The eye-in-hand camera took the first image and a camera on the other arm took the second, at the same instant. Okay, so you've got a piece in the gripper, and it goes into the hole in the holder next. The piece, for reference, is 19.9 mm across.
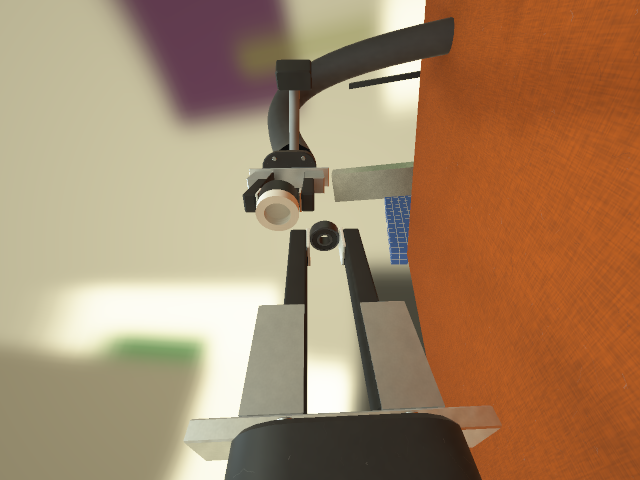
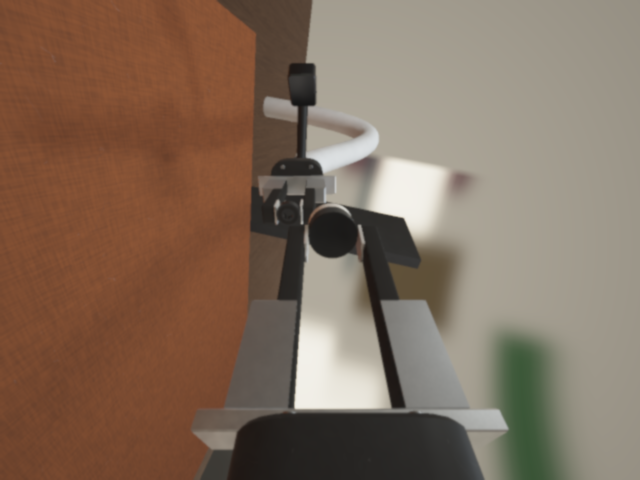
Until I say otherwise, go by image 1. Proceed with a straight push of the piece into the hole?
No. Swing the piece's tail end 4.4 deg away from the camera, pivoting on its leading end. Move the piece 33 mm left and 3 mm away from the camera. Then push it straight in.
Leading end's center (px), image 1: [324, 232]
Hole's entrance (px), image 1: [277, 214]
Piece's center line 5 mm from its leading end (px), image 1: [324, 237]
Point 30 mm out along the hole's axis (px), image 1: [274, 241]
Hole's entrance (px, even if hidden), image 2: [330, 225]
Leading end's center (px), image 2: [288, 215]
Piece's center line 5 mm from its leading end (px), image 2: [288, 213]
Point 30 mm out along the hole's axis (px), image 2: [327, 214]
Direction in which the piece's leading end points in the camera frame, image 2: [0.01, 0.44, -0.90]
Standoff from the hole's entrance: 25 mm
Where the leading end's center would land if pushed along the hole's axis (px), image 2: [285, 224]
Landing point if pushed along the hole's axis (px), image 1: [321, 211]

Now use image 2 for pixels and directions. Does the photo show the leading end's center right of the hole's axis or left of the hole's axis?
Left
